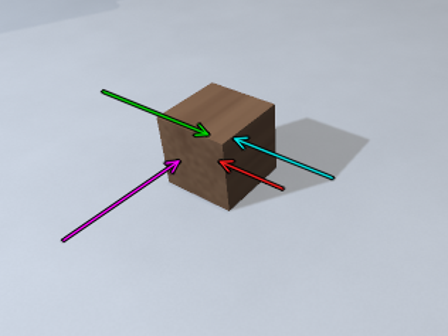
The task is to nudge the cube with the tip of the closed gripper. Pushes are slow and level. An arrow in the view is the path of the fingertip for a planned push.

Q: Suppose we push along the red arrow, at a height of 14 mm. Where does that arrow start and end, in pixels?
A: From (282, 188) to (220, 161)

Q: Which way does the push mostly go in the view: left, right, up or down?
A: left

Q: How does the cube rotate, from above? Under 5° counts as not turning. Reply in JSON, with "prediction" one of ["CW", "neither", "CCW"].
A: {"prediction": "CW"}
